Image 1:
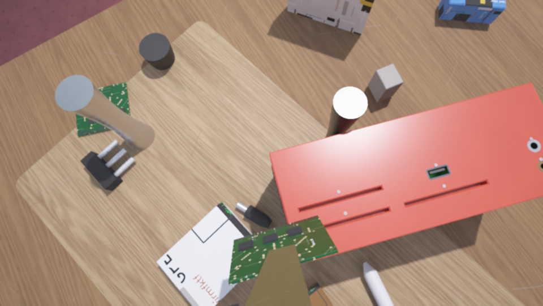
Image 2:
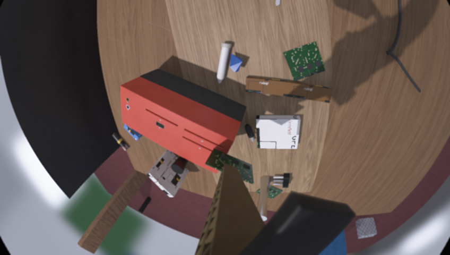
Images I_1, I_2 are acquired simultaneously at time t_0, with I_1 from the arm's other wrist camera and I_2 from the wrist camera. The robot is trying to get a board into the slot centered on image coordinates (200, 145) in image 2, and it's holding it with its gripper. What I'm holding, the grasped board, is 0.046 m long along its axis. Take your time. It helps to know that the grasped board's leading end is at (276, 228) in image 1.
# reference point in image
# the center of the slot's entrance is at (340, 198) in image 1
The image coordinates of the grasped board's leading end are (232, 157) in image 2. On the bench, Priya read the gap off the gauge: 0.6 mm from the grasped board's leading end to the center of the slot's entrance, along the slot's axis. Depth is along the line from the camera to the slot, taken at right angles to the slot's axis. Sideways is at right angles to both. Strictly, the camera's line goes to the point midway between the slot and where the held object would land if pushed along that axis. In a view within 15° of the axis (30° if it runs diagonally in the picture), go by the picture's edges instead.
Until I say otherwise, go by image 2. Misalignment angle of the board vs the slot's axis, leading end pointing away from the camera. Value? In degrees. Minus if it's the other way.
+23.4
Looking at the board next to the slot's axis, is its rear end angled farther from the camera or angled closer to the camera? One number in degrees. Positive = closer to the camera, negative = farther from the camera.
+23.4
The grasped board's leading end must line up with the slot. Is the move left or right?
left
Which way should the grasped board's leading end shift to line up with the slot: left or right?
left
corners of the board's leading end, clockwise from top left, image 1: (234, 239), (316, 215), (317, 217), (235, 241)
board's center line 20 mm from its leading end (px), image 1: (278, 242)
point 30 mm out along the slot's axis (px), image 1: (350, 193)
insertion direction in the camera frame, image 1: [0.03, 0.23, 0.97]
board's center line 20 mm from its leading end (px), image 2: (231, 163)
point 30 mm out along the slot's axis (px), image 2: (190, 161)
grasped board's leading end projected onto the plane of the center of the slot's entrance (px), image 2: (232, 156)
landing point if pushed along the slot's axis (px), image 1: (276, 228)
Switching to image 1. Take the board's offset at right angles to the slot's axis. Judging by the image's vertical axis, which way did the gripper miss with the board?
Down
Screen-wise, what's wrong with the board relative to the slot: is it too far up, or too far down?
It's too far down on the screen.
